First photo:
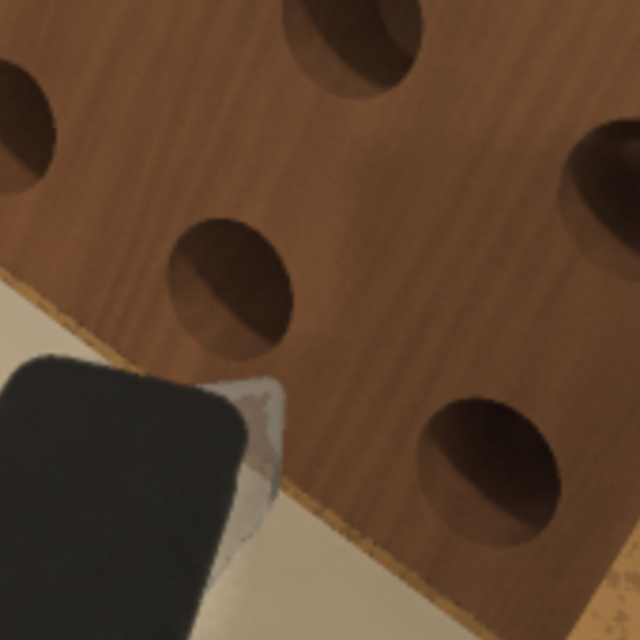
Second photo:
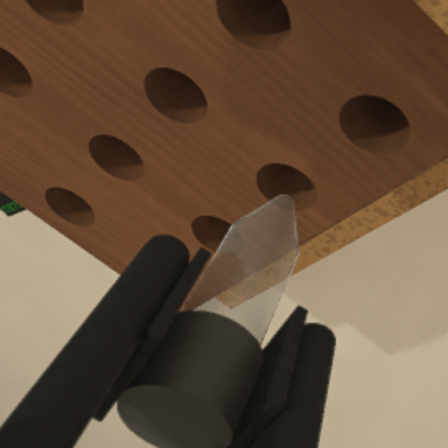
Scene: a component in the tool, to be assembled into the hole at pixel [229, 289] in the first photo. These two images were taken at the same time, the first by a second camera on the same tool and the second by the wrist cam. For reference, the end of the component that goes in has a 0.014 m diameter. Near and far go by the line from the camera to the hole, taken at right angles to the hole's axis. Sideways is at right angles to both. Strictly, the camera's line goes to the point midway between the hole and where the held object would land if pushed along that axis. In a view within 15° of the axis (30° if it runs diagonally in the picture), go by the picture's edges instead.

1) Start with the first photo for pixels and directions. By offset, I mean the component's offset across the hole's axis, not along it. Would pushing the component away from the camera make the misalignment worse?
No

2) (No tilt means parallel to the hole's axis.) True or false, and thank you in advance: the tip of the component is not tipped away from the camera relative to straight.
False

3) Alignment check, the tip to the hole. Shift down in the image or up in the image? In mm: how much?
up, 11 mm
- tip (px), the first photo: (267, 394)
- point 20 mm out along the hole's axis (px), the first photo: (106, 358)
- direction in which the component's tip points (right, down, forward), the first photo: [0.25, -0.21, 0.94]
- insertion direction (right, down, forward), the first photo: [0.36, -0.14, 0.92]
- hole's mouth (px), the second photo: (286, 187)
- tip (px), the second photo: (285, 200)
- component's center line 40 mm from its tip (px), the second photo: (197, 376)
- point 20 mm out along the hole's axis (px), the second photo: (247, 252)
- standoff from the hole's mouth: 14 mm
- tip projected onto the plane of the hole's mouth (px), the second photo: (310, 156)
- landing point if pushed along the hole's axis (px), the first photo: (340, 341)
